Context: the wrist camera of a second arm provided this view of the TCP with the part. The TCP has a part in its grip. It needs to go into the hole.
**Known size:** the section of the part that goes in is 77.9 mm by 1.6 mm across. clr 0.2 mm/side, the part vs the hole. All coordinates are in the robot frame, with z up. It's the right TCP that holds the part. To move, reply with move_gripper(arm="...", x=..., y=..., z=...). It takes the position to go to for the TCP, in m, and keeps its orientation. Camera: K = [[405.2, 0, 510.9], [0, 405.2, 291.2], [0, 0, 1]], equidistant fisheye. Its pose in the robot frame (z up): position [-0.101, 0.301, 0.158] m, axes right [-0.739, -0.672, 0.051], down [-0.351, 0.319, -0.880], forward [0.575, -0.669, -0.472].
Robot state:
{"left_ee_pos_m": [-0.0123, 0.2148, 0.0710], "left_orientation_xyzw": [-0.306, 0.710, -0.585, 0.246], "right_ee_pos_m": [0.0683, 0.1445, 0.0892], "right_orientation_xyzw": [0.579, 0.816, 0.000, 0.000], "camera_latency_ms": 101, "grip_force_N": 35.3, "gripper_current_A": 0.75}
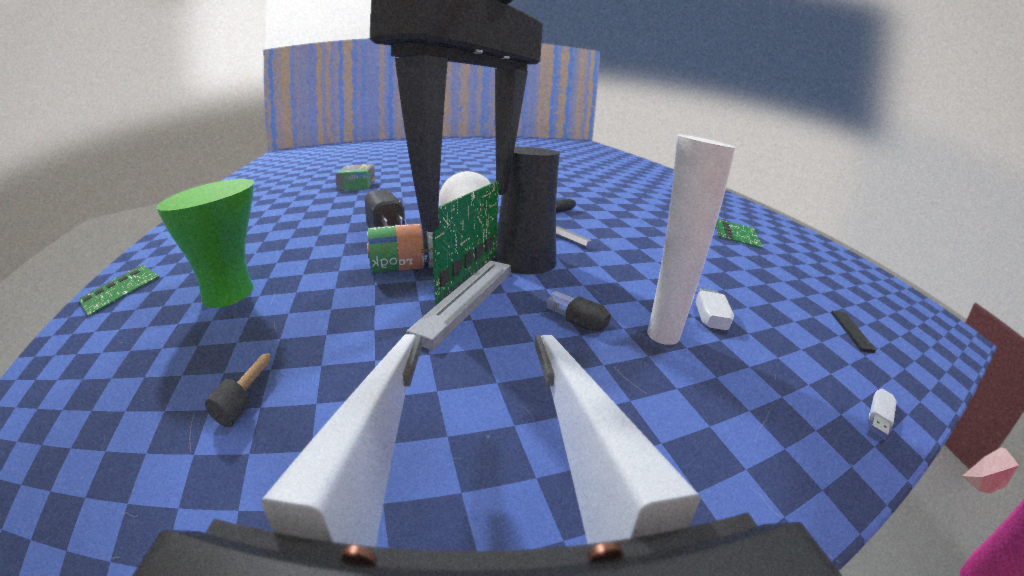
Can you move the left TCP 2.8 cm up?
move_gripper(arm="left", x=-0.0123, y=0.2148, z=0.0990)
